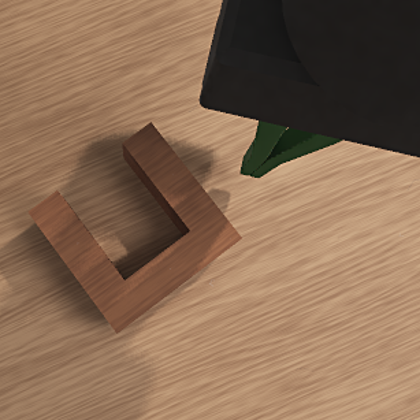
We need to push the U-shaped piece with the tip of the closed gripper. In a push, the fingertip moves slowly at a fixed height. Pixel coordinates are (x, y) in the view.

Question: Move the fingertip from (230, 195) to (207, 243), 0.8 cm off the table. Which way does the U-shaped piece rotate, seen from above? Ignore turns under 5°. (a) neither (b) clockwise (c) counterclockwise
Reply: b
